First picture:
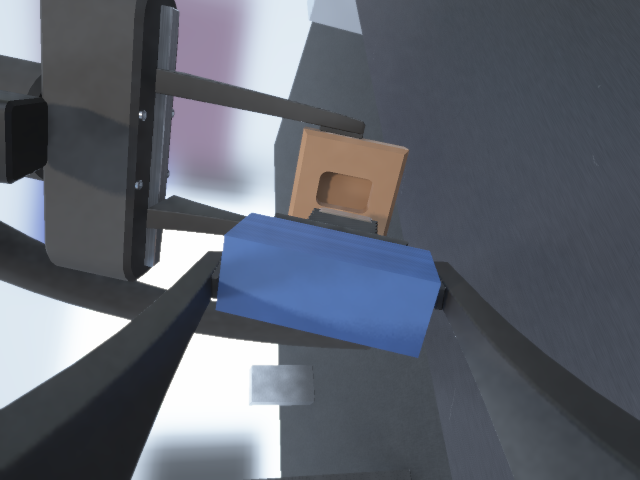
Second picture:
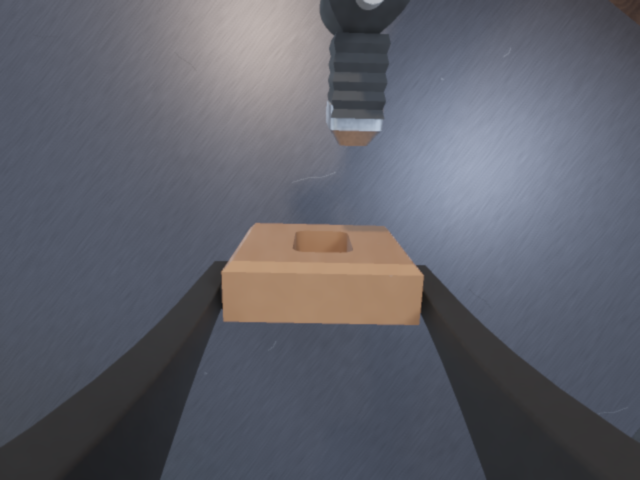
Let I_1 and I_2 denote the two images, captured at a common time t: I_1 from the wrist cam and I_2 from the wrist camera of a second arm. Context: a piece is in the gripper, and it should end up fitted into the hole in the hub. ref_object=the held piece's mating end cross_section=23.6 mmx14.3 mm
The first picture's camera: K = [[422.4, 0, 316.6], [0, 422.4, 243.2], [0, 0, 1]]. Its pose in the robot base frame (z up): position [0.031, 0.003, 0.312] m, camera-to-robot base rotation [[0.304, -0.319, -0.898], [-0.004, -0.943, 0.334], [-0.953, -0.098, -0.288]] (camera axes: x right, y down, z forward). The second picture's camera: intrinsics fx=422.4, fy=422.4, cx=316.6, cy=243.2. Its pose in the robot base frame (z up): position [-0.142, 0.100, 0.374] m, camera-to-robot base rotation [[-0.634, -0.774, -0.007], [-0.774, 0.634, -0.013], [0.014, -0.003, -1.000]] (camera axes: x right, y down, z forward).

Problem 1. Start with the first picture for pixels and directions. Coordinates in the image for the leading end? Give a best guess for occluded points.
(343, 225)
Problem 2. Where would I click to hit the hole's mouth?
(344, 192)
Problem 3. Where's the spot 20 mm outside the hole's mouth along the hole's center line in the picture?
(346, 202)
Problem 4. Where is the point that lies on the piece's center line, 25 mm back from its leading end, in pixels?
(338, 243)
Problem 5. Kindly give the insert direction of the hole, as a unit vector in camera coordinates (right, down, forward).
[0.02, -0.33, 0.94]
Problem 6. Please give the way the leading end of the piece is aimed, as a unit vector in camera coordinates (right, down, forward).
[0.14, -0.31, 0.94]
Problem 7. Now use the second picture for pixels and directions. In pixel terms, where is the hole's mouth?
(322, 240)
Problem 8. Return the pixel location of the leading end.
(351, 142)
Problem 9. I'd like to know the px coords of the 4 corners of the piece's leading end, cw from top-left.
(335, 138), (362, 139), (368, 146), (338, 145)
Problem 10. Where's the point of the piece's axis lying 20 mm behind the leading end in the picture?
(355, 69)
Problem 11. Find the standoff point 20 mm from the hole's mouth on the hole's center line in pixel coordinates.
(324, 176)
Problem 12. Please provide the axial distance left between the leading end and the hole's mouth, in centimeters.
3.00
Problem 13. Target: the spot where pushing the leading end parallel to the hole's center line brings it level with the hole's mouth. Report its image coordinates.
(346, 241)
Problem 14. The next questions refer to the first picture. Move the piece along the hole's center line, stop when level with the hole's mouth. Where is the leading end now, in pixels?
(341, 207)
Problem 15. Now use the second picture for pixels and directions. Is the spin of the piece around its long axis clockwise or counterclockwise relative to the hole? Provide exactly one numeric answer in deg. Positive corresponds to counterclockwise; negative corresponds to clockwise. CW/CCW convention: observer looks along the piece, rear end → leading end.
+1
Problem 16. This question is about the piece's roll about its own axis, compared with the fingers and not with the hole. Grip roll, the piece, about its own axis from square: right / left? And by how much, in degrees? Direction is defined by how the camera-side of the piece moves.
8° left
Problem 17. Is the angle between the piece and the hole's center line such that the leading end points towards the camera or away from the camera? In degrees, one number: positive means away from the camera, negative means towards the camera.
+7
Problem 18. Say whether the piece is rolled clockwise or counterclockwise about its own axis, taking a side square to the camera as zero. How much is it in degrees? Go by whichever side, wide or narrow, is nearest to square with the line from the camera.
6° counterclockwise
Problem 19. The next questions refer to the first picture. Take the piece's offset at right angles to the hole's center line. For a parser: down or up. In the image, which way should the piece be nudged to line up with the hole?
up
